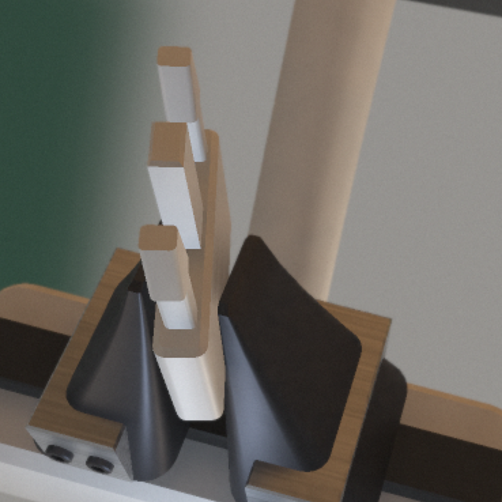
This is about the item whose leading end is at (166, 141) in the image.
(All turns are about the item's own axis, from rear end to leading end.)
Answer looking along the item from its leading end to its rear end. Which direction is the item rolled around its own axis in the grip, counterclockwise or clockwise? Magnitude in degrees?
counterclockwise, 17°
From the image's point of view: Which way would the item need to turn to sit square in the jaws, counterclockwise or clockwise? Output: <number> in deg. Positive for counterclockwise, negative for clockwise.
-17
